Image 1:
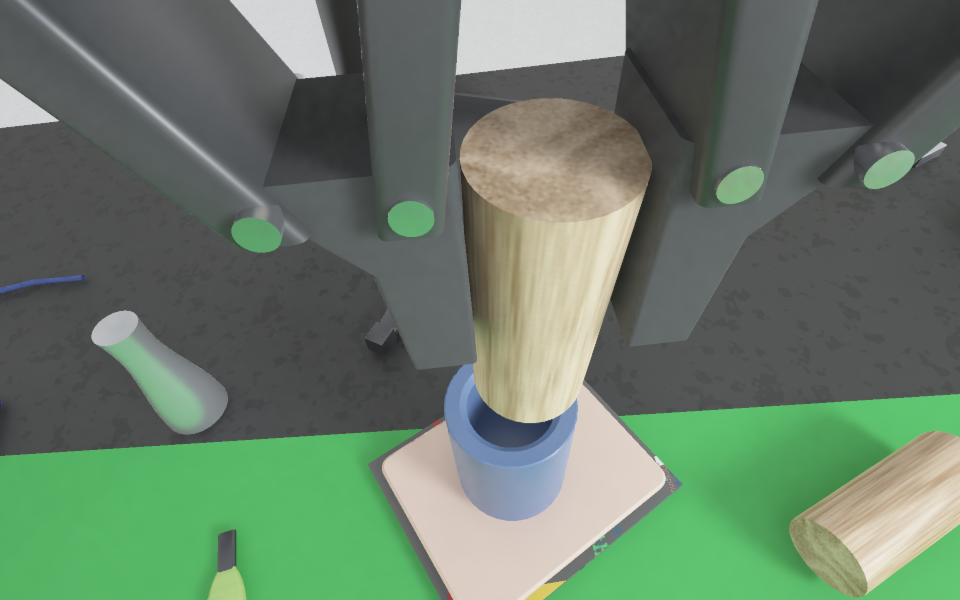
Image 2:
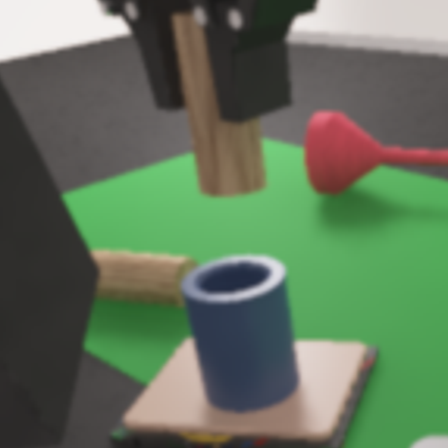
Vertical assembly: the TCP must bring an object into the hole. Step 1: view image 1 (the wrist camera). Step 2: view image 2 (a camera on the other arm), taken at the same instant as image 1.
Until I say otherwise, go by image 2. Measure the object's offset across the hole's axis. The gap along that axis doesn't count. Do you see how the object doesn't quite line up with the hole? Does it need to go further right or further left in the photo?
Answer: It needs to go further left.

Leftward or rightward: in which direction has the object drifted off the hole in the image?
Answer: Rightward

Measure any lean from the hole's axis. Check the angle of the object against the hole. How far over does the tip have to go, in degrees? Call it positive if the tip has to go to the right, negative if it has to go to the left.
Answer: +2°

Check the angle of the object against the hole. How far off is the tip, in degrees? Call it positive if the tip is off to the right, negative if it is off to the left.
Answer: -2°

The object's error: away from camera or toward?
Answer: Away from the camera.

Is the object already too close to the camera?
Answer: No

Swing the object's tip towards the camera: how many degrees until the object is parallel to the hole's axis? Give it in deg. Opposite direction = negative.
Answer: -3
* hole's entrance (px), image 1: [510, 402]
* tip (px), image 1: [527, 371]
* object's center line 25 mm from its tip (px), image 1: [536, 302]
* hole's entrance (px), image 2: [233, 277]
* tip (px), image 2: [233, 187]
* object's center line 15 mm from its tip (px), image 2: [227, 143]
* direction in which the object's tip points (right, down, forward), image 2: [0.04, 0.91, 0.41]
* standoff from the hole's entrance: 29.1 mm
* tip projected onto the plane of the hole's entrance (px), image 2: [246, 266]
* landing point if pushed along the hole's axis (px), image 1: [525, 431]
